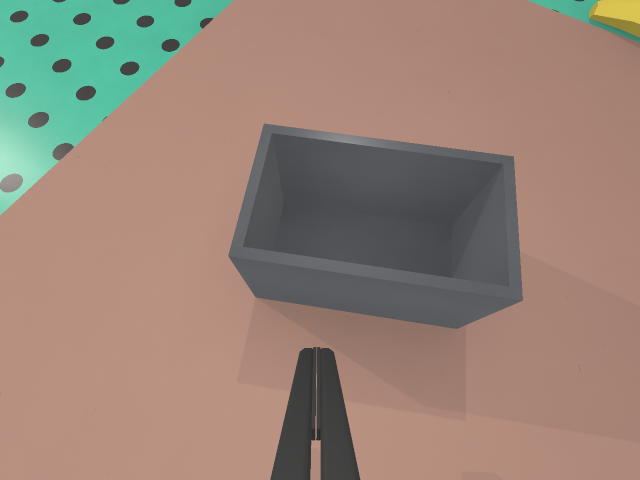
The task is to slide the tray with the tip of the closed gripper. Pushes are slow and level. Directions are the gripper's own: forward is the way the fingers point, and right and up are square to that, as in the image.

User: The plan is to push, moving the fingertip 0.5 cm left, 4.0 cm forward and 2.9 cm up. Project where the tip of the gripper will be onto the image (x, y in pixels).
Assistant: [303, 215]

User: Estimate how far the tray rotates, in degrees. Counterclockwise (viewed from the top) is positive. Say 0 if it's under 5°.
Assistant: -22

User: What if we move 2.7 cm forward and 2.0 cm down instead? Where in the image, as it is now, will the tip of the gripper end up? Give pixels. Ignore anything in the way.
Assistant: [316, 335]

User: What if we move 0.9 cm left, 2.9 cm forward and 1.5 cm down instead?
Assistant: [294, 322]
